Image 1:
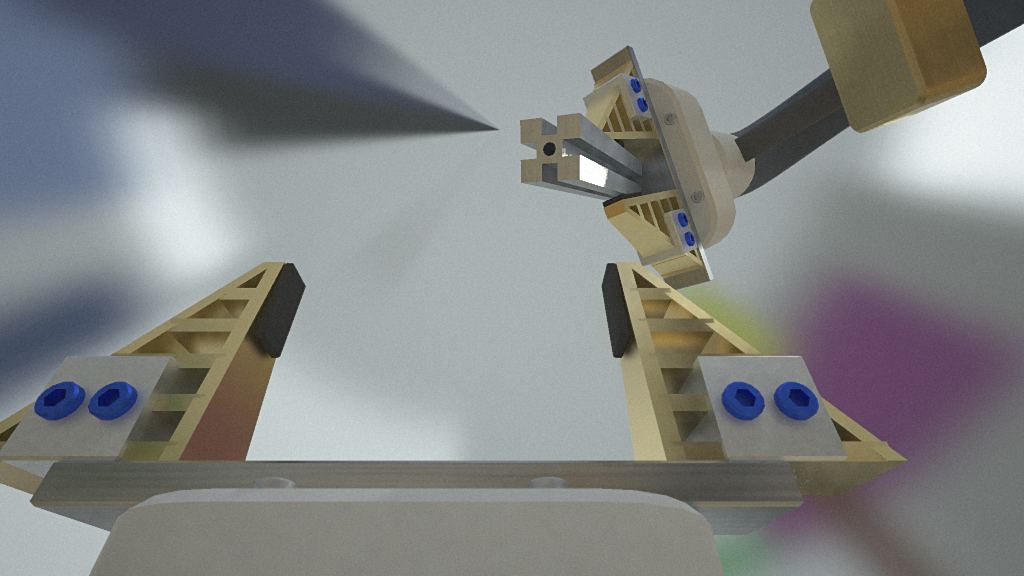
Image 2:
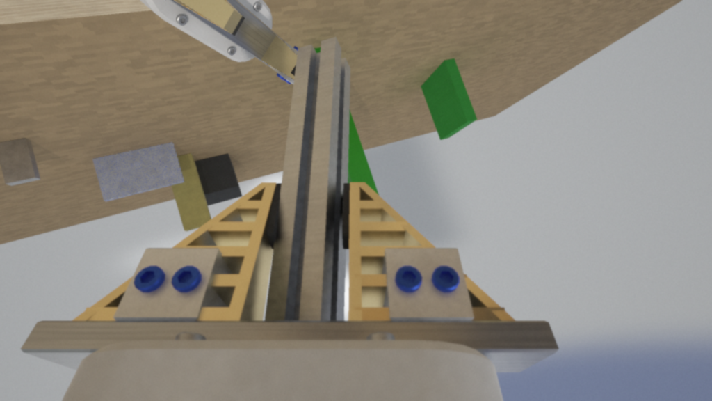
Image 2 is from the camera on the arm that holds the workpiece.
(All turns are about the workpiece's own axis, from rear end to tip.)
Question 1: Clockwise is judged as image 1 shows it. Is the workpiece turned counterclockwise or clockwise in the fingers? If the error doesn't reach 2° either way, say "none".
clockwise
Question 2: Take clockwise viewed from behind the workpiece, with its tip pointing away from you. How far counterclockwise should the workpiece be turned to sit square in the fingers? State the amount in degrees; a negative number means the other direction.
-20
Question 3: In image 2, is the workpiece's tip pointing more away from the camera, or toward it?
away
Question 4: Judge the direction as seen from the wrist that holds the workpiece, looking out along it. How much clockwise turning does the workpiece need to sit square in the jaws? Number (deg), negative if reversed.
20
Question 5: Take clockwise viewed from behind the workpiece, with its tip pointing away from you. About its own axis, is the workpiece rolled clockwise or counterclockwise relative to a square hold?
counterclockwise
